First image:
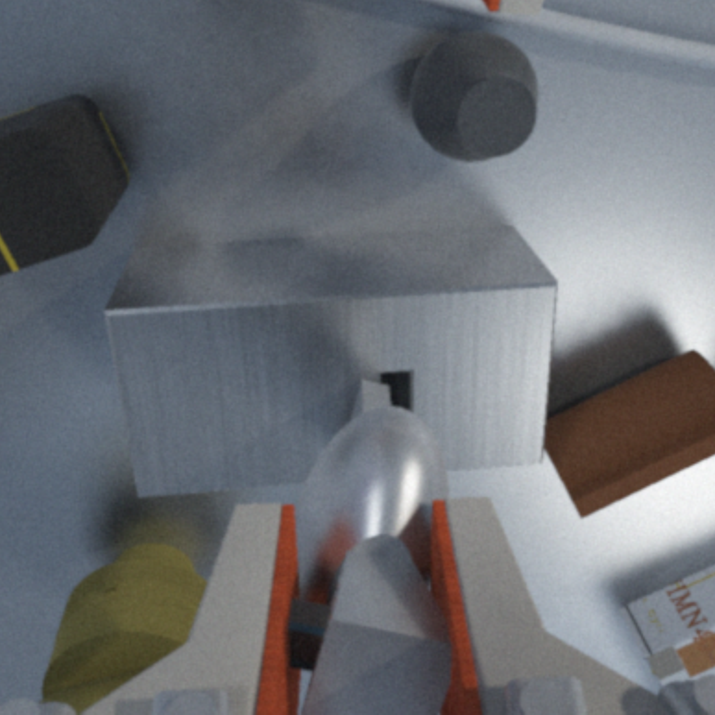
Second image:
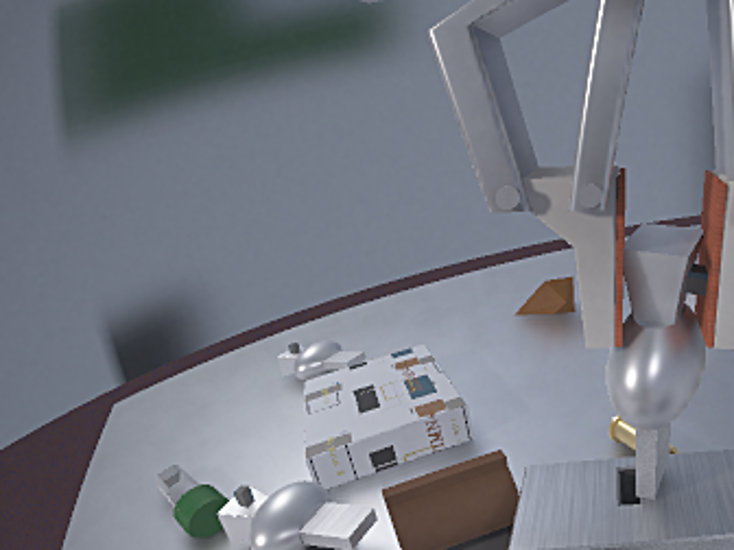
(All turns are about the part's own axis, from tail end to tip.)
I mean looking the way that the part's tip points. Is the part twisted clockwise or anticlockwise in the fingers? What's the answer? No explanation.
Clockwise
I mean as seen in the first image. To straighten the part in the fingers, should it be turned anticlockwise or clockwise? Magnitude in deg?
Anticlockwise, 16°
